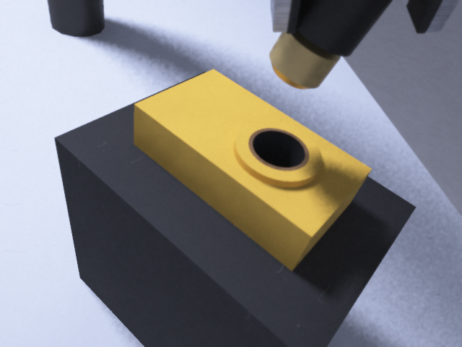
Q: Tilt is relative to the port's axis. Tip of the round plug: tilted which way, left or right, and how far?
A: 15° to the left
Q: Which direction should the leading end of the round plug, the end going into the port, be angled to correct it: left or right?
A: right
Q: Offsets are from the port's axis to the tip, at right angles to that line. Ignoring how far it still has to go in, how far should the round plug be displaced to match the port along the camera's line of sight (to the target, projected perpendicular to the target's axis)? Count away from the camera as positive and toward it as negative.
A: -2.9 mm
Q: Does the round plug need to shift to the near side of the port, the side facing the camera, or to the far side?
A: near
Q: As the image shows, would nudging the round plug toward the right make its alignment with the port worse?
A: No
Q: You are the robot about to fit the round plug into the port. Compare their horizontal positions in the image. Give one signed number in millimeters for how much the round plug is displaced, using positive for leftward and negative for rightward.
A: +4.1 mm
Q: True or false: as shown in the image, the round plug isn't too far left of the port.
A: False
